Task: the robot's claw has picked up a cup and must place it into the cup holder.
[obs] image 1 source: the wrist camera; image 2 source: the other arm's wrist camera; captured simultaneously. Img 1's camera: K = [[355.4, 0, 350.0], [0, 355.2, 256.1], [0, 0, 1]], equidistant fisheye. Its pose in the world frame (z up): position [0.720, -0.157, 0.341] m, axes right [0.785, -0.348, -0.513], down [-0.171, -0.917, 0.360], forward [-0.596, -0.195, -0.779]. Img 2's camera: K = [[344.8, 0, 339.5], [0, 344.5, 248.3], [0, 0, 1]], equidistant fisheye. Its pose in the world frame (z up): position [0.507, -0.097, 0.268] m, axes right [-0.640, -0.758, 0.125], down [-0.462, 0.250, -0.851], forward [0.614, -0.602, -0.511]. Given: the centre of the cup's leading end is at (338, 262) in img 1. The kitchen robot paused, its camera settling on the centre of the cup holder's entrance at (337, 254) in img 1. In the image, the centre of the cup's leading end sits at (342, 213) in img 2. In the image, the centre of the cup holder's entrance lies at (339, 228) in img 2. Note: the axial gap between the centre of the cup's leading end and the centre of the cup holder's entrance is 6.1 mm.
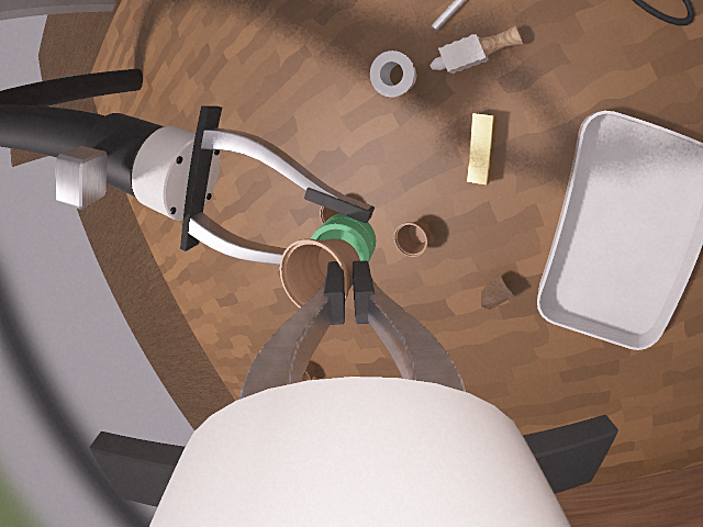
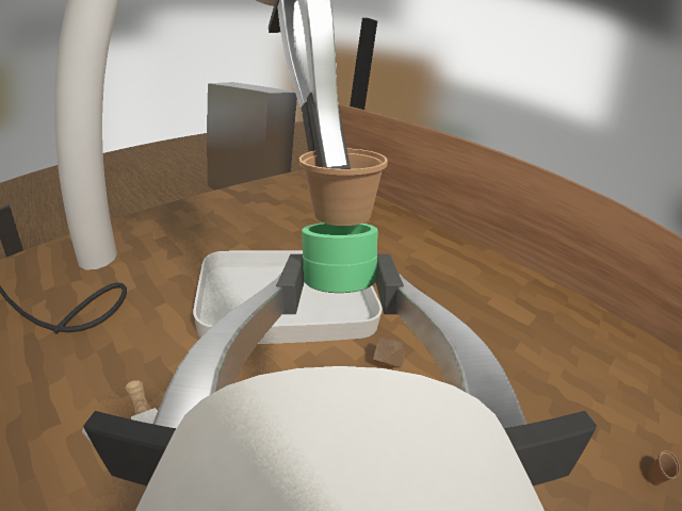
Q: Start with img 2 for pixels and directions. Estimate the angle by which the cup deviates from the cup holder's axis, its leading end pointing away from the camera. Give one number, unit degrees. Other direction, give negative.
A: 14

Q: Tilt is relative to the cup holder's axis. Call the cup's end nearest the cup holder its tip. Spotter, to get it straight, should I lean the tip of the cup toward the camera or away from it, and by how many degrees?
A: Toward the camera, 14°

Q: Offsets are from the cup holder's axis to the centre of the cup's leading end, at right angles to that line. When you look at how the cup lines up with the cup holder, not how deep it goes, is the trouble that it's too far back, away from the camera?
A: Yes

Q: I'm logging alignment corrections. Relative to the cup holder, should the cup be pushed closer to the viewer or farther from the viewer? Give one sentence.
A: It should be pushed closer to the viewer.

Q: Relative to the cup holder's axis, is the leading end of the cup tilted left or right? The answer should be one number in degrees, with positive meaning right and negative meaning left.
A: -1

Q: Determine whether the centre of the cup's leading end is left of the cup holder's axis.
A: No

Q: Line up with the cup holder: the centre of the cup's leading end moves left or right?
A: Left
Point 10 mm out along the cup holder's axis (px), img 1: (332, 261)
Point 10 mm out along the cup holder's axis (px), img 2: (339, 205)
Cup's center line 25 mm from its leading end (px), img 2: (343, 158)
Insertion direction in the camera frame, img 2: [0.01, 0.97, 0.25]
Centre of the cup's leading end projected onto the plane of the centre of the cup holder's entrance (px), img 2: (342, 227)
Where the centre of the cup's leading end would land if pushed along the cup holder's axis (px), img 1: (341, 258)
